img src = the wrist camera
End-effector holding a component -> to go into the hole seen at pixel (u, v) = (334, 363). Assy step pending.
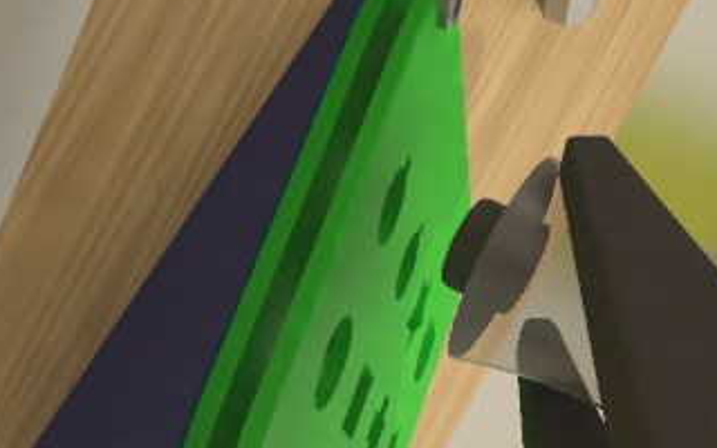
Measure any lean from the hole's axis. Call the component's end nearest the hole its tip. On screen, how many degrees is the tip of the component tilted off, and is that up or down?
10°, up

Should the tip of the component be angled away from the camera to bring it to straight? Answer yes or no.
no

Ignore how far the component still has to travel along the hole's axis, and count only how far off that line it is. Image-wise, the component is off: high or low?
High

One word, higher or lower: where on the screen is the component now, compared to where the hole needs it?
higher

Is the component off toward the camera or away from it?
away

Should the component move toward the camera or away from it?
toward
